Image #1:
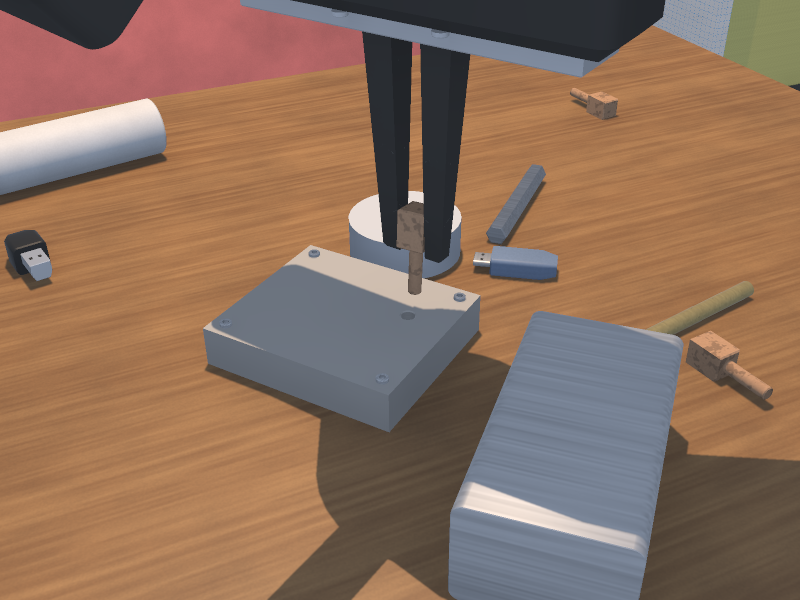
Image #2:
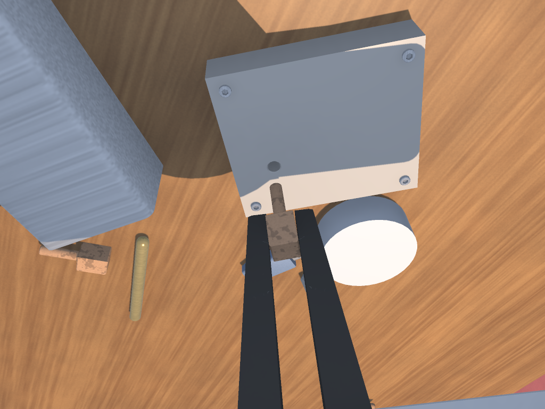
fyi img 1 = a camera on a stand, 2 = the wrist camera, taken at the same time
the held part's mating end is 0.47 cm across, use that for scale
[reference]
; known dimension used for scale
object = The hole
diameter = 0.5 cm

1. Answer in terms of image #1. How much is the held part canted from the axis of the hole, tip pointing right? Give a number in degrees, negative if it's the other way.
-2

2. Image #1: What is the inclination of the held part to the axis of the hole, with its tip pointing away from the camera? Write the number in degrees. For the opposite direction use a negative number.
-6

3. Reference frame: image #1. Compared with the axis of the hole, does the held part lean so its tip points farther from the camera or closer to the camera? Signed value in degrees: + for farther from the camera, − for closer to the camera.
-6

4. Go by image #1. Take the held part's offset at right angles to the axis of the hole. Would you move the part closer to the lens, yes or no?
Yes

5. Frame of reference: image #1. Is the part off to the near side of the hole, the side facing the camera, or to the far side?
far

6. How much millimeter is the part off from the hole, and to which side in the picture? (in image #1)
2 mm to the right

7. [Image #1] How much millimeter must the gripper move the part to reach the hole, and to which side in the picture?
2 mm to the left
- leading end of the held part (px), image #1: (414, 292)
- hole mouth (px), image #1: (408, 315)
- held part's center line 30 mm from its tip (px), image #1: (417, 210)
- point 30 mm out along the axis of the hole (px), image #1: (407, 239)
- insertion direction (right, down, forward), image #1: [0.01, 0.84, 0.55]
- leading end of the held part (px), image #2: (275, 186)
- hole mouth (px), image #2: (274, 167)
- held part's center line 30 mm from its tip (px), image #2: (285, 249)
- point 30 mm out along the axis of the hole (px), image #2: (280, 219)
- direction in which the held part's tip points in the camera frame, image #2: [-0.11, -0.73, 0.67]
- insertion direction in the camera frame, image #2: [-0.07, -0.66, 0.75]
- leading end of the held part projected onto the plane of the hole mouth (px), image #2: (274, 174)
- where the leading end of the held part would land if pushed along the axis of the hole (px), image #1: (414, 310)
